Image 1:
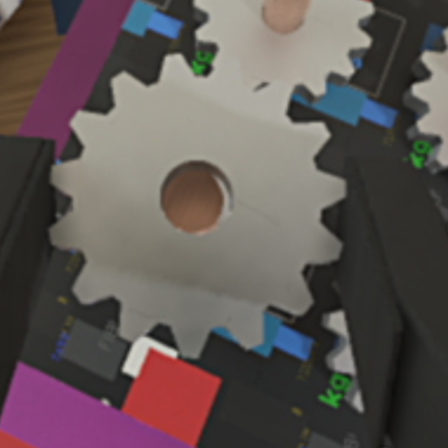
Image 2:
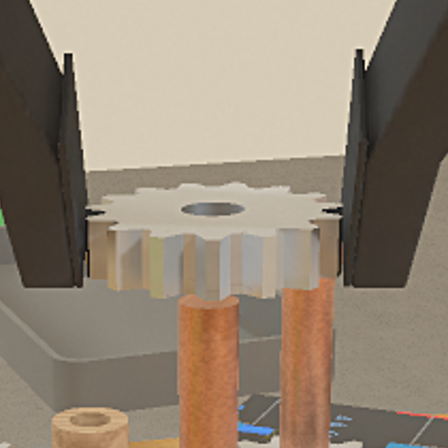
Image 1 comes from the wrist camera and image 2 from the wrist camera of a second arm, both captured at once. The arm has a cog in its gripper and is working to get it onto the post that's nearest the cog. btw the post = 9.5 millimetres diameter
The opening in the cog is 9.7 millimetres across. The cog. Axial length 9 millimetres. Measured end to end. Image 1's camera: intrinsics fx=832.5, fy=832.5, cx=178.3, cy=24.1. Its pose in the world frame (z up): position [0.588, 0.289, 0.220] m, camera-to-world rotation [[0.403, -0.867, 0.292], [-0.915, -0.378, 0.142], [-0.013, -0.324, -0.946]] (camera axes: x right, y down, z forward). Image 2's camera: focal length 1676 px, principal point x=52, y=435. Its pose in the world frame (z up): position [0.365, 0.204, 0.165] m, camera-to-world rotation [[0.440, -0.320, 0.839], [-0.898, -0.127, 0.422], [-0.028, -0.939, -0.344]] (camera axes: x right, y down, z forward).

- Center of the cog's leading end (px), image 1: x=196, y=204
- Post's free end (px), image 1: x=192, y=199
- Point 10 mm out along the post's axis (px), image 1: x=192, y=190
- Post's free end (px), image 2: x=208, y=300
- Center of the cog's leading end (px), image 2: x=212, y=266
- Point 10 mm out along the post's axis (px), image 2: x=209, y=237
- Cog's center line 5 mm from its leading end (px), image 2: x=212, y=234
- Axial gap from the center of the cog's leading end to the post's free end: 5.8 mm
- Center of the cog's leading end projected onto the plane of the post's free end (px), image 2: x=212, y=302
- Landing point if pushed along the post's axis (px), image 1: x=195, y=209

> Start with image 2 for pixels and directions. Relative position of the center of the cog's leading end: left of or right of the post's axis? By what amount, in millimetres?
0.6 mm right

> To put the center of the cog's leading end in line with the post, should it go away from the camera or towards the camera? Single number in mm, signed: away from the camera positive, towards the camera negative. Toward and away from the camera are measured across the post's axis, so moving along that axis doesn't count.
+1.4

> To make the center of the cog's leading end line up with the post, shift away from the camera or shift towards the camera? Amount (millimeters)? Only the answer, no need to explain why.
1.4 mm away
